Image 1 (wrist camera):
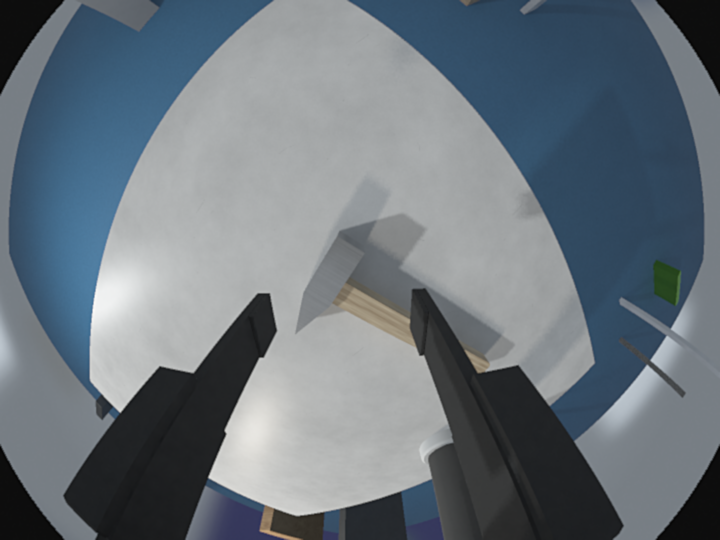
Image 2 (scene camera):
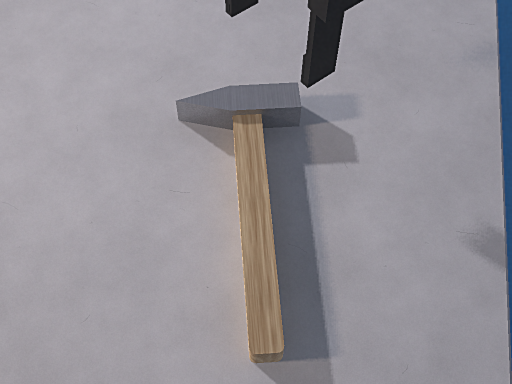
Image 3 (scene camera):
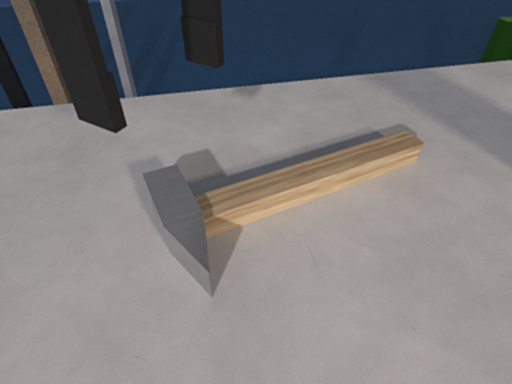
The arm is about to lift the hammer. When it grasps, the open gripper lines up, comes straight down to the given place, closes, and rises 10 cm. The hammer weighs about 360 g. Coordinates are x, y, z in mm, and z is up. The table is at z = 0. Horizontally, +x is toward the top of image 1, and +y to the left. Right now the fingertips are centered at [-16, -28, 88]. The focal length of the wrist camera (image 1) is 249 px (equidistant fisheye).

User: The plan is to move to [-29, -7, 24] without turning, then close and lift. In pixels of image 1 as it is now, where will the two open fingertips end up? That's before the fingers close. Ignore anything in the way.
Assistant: [275, 287] and [365, 284]

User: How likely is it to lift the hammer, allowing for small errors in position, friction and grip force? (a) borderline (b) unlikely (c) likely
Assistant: a

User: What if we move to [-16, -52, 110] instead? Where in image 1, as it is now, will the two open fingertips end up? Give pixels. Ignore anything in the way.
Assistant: [310, 337] and [468, 329]

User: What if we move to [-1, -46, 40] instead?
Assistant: [318, 257] and [423, 254]
